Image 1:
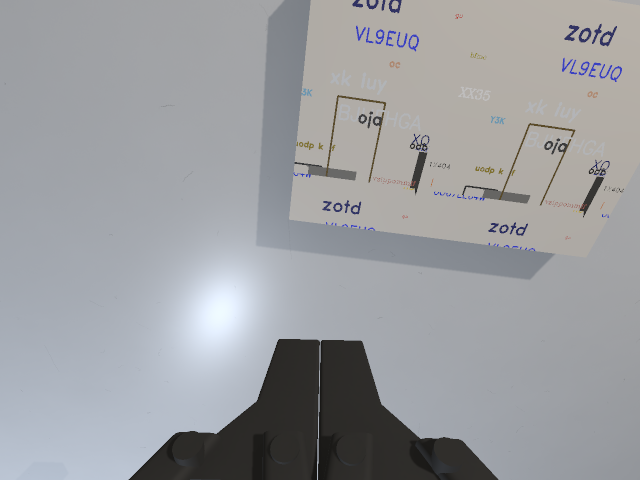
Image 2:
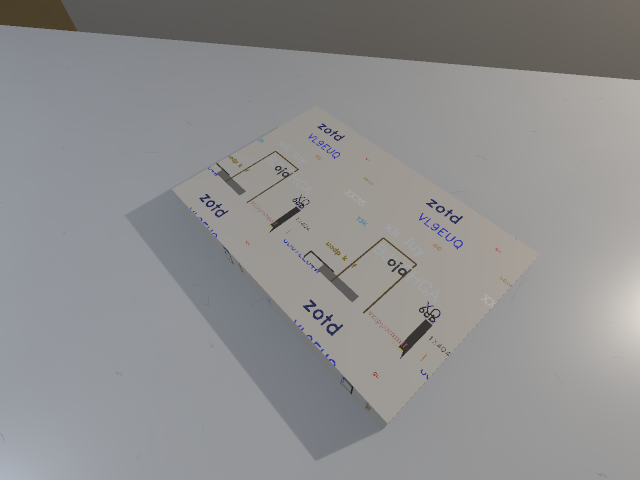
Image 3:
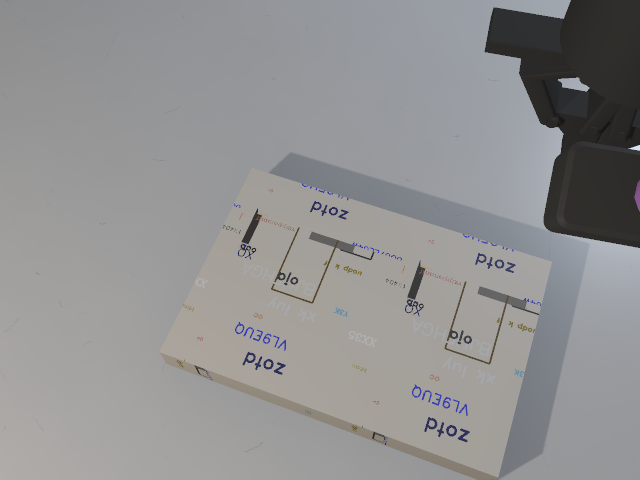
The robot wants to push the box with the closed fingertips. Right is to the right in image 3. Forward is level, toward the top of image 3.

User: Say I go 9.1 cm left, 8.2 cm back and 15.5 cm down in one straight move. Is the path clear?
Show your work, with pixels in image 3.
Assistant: Path of the gripper's tip: (584, 154) to (356, 440)
Height above the table: 15.5 cm to 0.0 cm
After 17.2 cm, a finger hits the box at (375, 423).
Answer: No
